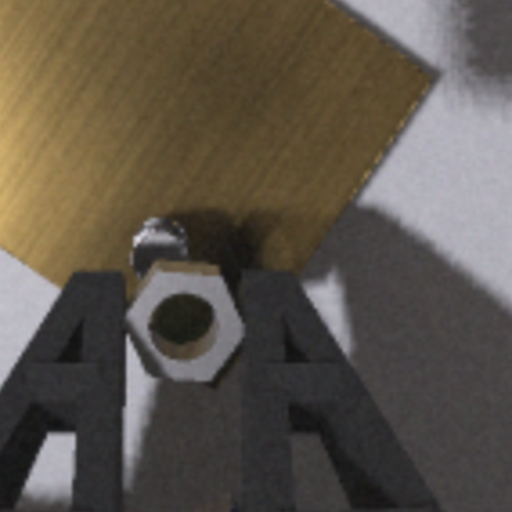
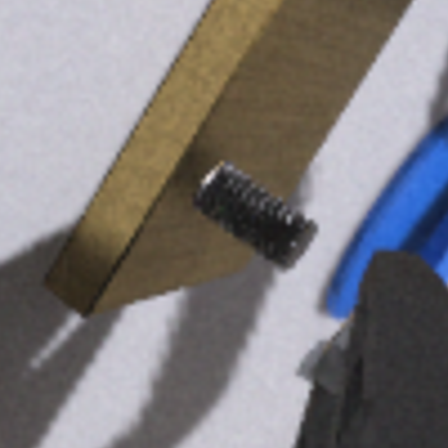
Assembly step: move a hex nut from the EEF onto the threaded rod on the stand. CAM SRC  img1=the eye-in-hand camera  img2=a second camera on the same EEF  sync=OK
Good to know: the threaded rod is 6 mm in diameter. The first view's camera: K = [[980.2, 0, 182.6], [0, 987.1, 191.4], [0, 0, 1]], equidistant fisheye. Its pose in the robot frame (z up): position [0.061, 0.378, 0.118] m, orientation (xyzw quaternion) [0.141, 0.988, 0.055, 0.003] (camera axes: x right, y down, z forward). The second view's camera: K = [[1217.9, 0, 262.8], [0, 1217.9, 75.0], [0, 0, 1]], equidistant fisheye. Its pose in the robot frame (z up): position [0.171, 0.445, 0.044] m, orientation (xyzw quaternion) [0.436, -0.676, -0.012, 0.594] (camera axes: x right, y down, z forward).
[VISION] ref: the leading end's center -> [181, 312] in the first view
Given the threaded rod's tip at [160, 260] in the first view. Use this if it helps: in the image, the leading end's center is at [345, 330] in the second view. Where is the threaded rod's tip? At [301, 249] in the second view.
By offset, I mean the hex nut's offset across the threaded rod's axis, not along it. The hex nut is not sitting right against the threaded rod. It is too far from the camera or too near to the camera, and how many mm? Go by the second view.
Too near to the camera, by 1 mm.

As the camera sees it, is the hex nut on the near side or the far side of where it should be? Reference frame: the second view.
the near side
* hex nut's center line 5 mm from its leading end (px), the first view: [183, 326]
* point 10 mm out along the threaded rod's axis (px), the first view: [159, 280]
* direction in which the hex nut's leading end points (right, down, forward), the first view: [-0.04, -0.14, 0.99]
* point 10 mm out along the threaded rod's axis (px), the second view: [385, 308]
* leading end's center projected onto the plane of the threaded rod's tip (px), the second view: [276, 281]
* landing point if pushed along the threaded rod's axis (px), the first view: [180, 293]

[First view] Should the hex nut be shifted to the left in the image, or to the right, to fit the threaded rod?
It should be shifted to the left.

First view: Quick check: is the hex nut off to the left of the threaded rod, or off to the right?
It's off to the right.
